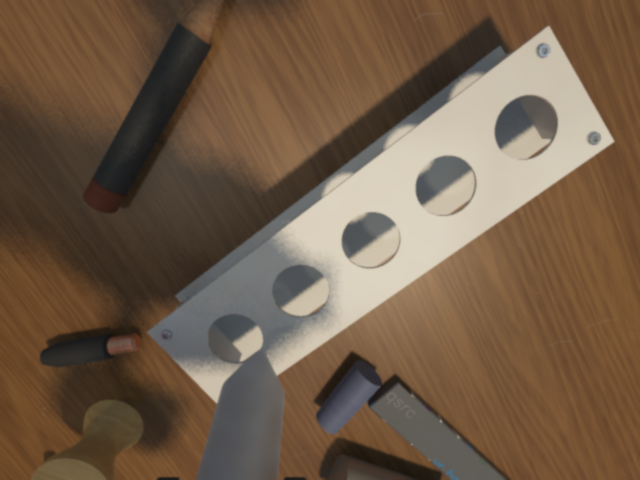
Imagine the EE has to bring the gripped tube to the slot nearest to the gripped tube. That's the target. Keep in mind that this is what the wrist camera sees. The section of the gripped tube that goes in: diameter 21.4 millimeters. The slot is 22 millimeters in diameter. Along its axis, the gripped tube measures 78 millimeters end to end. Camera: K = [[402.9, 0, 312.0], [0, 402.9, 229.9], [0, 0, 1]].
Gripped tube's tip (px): (259, 356)
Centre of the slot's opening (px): (235, 339)
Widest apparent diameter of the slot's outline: 56 px
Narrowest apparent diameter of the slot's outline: 49 px
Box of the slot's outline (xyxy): [207, 314, 262, 363]
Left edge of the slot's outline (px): (207, 332)
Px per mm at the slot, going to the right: 2.5
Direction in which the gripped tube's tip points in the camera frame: [0.00, -0.38, 0.92]
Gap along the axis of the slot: 8.8 mm
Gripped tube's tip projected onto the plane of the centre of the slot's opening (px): (262, 344)
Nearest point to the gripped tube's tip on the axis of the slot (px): (230, 351)

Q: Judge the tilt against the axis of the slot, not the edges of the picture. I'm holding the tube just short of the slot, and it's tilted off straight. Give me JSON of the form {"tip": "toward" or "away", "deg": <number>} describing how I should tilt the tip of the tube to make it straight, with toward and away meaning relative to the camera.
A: {"tip": "away", "deg": 8}

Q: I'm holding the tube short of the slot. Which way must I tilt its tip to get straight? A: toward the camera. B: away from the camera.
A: B
